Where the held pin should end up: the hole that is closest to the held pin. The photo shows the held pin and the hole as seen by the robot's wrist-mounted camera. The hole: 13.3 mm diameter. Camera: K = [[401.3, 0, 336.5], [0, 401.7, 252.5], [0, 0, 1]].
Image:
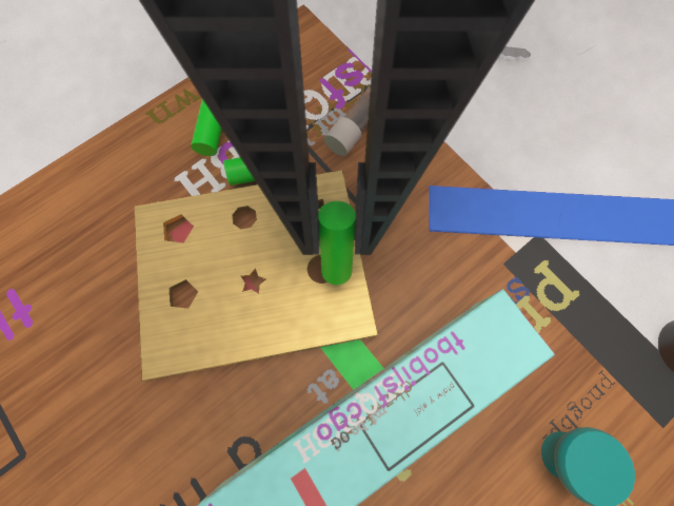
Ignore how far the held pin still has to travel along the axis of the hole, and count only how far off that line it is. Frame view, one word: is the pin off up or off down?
down
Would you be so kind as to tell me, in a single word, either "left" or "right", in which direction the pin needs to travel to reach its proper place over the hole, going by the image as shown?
left
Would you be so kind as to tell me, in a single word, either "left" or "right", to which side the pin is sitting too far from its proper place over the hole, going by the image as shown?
right
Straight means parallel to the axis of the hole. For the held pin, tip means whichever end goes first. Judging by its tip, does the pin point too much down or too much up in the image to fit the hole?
down
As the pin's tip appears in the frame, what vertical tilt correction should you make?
Tip tilted up
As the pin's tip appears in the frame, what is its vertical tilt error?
Tip tilted down
